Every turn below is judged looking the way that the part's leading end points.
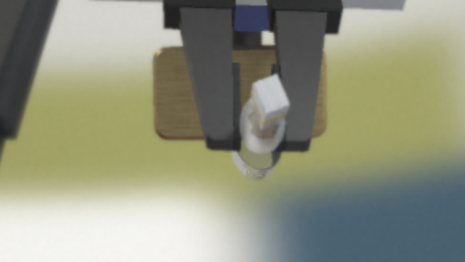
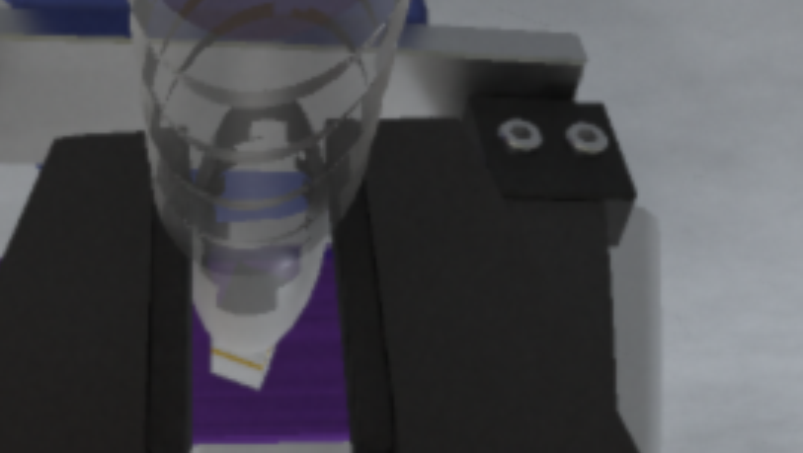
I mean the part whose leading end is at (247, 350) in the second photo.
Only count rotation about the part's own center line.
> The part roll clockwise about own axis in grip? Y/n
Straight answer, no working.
yes
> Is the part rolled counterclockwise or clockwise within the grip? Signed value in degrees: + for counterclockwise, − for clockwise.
-22.6
